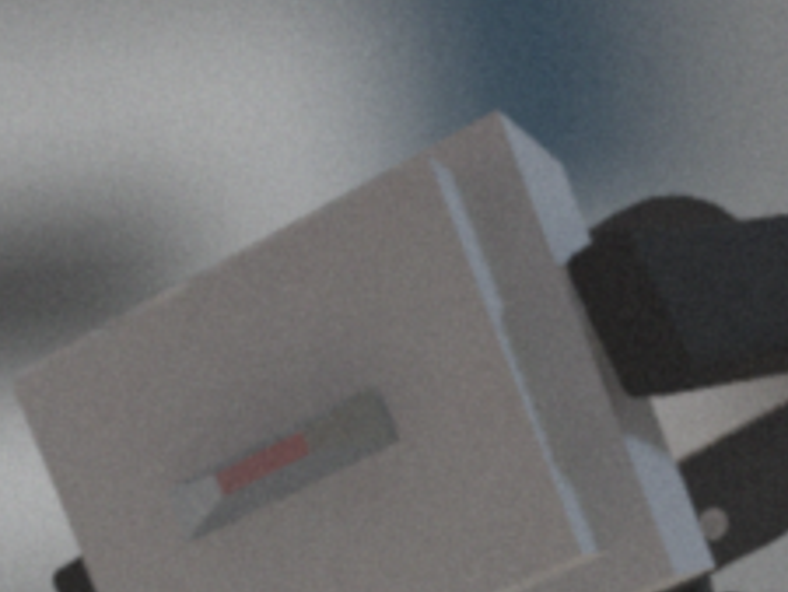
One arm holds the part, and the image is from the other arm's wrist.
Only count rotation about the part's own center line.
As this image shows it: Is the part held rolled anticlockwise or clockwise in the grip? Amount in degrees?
4.5° clockwise

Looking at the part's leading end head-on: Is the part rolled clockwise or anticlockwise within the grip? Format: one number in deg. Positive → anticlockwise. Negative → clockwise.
-4.5

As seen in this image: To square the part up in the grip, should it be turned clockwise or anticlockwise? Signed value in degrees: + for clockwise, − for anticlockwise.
-4.5
